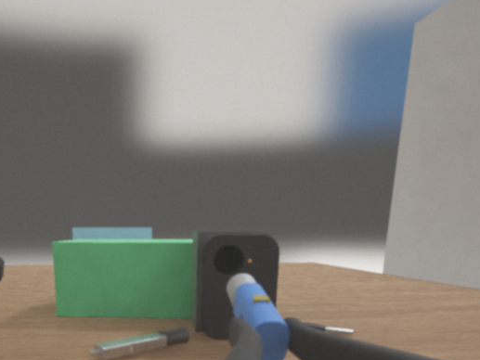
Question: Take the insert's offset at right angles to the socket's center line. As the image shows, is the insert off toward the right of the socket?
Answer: Yes

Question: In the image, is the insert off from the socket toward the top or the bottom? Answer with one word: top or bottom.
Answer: bottom

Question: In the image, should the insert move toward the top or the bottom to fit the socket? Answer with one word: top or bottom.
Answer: top

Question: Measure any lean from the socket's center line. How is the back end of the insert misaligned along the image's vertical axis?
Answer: Tilted down

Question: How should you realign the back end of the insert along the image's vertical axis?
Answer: Tilt it up
